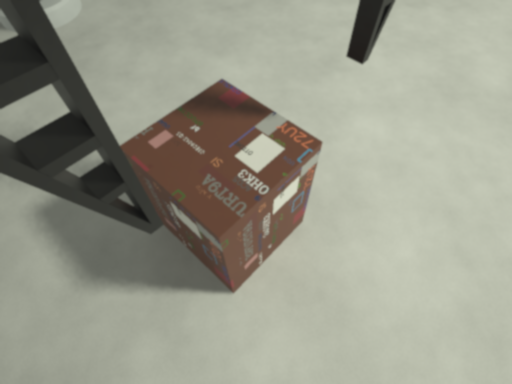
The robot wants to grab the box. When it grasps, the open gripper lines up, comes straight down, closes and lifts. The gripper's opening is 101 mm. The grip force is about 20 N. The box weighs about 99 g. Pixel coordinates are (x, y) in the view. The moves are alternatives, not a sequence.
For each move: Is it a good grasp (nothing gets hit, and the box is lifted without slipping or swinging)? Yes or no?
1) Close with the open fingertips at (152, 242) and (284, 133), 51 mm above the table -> Yes
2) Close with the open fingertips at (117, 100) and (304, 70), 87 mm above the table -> No
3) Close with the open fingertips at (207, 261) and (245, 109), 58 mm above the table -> Yes
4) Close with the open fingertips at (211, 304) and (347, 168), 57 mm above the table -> No
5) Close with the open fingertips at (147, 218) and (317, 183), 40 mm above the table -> Yes
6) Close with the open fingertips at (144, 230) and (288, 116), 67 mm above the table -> Yes
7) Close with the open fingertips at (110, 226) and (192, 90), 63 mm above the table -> No
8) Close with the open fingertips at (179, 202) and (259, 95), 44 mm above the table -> No
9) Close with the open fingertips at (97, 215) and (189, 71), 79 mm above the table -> No
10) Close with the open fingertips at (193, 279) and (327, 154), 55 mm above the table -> Yes
